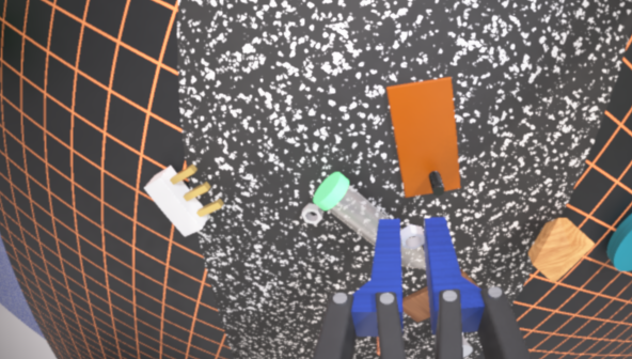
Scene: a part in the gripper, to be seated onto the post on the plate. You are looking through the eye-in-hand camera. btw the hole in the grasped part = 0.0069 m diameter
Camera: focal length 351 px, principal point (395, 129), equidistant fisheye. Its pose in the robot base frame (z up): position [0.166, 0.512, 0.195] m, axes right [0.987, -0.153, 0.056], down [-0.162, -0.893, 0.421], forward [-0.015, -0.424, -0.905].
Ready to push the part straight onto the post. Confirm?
Not yet. Swing the part's back end 4 degrees to the left and 6 degrees toward the viewer, pivoting on its leading end. Shift the part 16.0 mm to the right and 5.2 mm toward the viewer. Then push it straight on.
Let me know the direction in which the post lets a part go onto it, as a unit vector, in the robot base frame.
[0.00, 0.00, -1.00]
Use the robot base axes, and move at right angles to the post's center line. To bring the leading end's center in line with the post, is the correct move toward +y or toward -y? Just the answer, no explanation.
+y
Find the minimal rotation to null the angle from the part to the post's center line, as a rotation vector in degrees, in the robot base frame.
[-6, -4, 0]
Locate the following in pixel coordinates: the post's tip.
(438, 191)
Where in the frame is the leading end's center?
(411, 232)
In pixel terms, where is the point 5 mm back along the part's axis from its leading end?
(413, 241)
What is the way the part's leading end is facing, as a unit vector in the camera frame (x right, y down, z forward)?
[-0.14, -0.50, 0.85]
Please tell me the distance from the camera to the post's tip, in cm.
16.5 cm
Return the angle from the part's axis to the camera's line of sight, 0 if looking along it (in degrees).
48
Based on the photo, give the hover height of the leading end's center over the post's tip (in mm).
18.7
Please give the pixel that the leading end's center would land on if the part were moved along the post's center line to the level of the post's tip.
(407, 206)
